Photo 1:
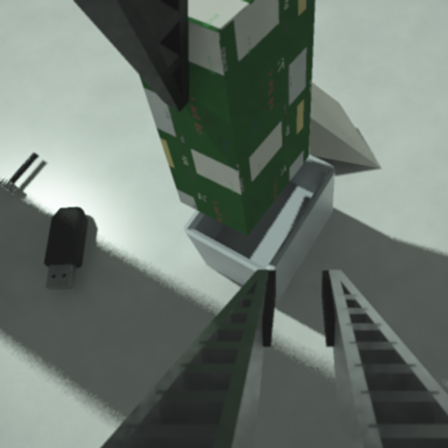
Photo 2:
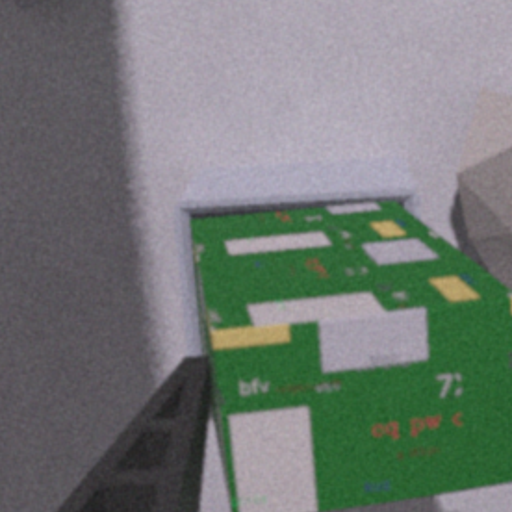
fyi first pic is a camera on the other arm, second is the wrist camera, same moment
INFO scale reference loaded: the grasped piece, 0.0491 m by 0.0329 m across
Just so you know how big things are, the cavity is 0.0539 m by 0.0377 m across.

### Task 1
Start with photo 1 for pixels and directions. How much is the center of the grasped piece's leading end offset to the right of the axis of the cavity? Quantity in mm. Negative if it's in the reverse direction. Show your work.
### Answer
Tip at (247, 178), cavity at (261, 198)
Gap along the axis ≈ 13.2 mm
Pushed straight in, it lands at (251, 193)
Its miss has a component of 8.5 px left
Scale that way ≈ 2.21 px/mm
Offset = 8.5 / 2.21 = 3.8 mm
Answer: -3.8

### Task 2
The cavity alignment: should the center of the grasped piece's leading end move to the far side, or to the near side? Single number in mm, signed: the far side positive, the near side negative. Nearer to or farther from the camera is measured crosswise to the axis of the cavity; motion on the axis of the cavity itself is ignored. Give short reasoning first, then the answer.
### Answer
Photo 1: tip at (247, 178), cavity at (261, 198)
Photo 2: tip at (297, 277), cavity at (301, 282)
Let g be the gap along the axis, d the offset away from photo 1's camera, and s the offset to the right in photo 1
s ≈ -3.9 mm
In photo 1 it looks 9.5 mm out along the axis: 0.48 g + 0.88 d + 0.02 s = 9.5
In photo 2 it looks -1.1 mm out along the axis: 0.3 g - 0.77 d + 0.56 s = -1.1
Solving: g = 13.1 mm, d = 3.7 mm
Answer: -3.7

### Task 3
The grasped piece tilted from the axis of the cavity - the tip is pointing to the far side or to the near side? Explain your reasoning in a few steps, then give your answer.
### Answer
If it were straight, the grasped piece would be seen about 31° from end-on
It's seen about 40° from end-on
Its back end leans 40 - 31 = 9° to the far side, so its tip points to the near side
Answer: Near side

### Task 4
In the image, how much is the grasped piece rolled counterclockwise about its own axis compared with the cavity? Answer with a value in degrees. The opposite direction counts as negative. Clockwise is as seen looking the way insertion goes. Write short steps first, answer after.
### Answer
Across its tip, its midline runs from (215, 163) to (279, 194)
Matched to the cavity, that would run from (215, 163) to (279, 194)
So it's rolled about 0°
Answer: 0

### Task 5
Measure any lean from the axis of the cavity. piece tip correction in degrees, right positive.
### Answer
5
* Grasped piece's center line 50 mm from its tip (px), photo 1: (235, 84)
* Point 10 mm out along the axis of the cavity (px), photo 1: (258, 187)
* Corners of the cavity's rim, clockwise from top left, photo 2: (188, 215), (404, 203), (411, 345), (202, 357)
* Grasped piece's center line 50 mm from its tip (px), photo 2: (333, 339)
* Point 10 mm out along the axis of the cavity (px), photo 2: (300, 294)
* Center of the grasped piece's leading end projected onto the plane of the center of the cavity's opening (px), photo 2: (299, 262)
